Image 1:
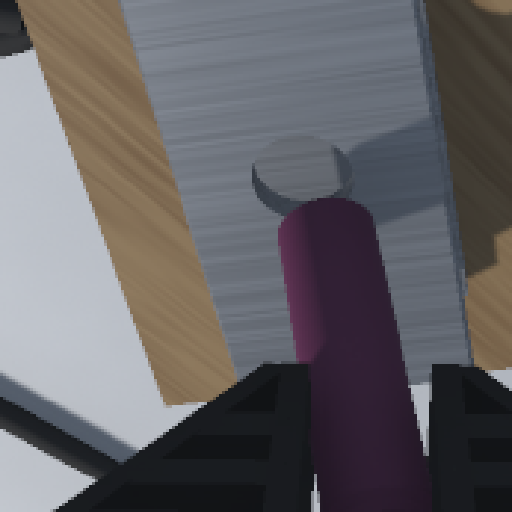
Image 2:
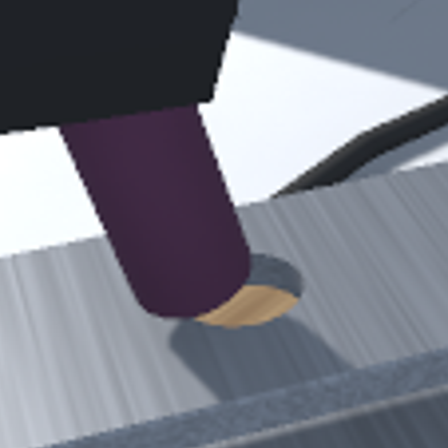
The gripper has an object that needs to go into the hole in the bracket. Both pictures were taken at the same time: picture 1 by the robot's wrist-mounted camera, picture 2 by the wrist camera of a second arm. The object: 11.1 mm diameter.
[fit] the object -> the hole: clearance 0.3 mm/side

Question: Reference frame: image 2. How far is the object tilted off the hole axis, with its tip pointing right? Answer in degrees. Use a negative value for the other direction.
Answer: 11
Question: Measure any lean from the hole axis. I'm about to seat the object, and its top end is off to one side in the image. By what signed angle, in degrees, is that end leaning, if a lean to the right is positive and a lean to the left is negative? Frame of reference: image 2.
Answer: -11°
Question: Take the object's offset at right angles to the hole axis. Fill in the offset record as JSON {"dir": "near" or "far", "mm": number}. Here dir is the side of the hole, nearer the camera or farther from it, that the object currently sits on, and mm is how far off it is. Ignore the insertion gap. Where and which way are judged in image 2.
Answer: {"dir": "near", "mm": 3}
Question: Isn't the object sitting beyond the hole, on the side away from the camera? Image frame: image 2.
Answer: No
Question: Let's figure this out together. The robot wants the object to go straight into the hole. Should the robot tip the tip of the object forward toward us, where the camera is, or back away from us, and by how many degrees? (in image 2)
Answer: Forward toward us, 10 degrees.
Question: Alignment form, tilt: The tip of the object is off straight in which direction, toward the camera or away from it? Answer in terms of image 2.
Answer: The tip is off straight by 10° away from the camera.
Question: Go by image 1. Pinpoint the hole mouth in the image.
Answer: (302, 178)
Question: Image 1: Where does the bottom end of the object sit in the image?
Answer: (324, 220)
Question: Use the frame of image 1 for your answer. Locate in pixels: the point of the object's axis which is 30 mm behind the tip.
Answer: (365, 443)
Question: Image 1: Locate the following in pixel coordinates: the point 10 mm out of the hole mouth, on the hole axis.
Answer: (298, 232)
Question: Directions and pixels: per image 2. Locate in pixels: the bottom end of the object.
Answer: (197, 284)
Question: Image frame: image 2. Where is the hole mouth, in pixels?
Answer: (240, 288)
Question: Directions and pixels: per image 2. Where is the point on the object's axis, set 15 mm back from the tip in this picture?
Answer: (147, 162)
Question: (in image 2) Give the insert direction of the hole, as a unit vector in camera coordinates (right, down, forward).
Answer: [0.05, 0.85, 0.53]
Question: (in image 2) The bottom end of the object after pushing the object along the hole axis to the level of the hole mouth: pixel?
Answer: (200, 309)
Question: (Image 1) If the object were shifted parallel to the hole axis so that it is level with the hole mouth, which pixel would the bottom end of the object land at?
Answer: (324, 206)
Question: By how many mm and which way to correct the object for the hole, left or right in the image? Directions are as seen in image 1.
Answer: 3 mm left
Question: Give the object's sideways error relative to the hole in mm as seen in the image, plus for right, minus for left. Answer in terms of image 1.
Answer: +3 mm
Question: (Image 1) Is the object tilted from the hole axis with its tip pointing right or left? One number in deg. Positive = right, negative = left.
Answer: -11
